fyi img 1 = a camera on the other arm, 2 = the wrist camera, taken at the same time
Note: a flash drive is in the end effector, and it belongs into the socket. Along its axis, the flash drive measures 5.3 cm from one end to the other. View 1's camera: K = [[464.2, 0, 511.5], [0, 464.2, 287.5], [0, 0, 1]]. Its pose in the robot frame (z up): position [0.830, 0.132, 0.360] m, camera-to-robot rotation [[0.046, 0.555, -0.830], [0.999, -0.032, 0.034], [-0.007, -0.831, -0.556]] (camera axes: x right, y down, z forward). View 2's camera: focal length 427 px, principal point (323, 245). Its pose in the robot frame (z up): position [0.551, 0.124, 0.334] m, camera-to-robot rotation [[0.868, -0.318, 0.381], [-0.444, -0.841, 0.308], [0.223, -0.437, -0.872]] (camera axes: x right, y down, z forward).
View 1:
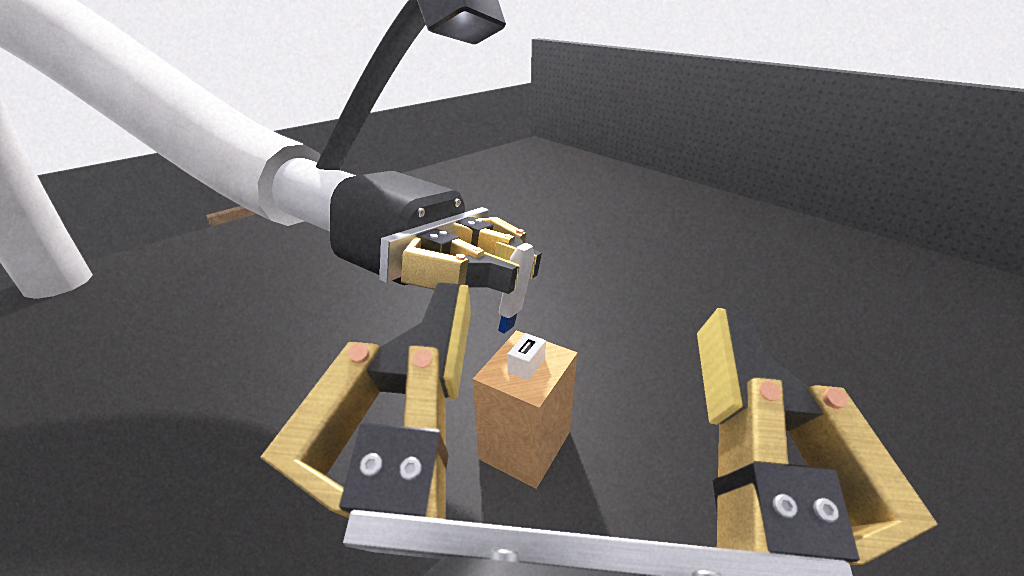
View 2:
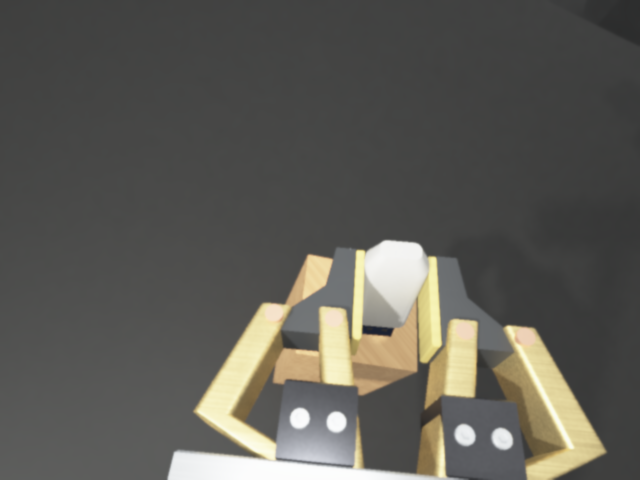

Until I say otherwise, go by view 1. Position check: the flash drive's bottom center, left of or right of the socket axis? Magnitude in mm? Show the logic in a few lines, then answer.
Bottom at (506, 328), socket at (527, 346)
Gap along the axis ≈ 7.2 mm
Pushed straight in, it lands at (506, 338)
Its miss has a component of 20.6 px left
Scale that way ≈ 1.7 px/mm
Offset = 20.6 / 1.7 = 12.1 mm
=> Left, 12.1 mm
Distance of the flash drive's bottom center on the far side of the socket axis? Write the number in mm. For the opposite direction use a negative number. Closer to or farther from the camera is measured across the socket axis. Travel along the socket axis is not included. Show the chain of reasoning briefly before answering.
View 1: bottom at (506, 328), socket at (527, 346)
View 2: bottom at (374, 330), socket at (371, 300)
Let g be the gap along the axis, d the offset away from view 1's camera, and s the offset to the right in view 1
s ≈ -12.1 mm
In view 1 it looks 10.3 mm out along the axis: 0.75 g + 0.66 d + 0.02 s = 10.3
In view 2 it looks -7.0 mm out along the axis: 0.46 g - 0.83 d + 0.33 s = -7.0
Solving: g = 7.3 mm, d = 7.7 mm
=> 7.7
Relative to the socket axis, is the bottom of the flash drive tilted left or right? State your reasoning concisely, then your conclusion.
Bottom at (506, 328)
50 mm back along its center line: (523, 251)
If it were straight, that would be at (504, 254)
The difference has a component of 19.0 px right
At about 1.88 px/mm, that's 19.0 / 1.88 = 10.1 mm
Its top leans asin(10.1 / 50) = 12° that way, so its bottom points left
=> Left
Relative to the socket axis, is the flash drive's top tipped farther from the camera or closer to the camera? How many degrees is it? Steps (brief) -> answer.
If it were straight, the flash drive would be seen about 51° from end-on
It's seen about 58° from end-on
Its top leans 58 - 51 = 7° farther from the camera, so its bottom points closer to the camera
=> Farther, 7°
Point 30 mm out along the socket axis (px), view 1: (527, 304)
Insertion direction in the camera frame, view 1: [0.01, 0.83, 0.56]
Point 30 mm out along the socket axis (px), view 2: (400, 271)
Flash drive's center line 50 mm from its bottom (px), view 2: (399, 255)
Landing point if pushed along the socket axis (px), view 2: (368, 334)
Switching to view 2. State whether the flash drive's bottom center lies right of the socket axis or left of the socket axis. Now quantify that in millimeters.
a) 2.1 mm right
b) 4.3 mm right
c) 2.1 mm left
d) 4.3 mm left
c
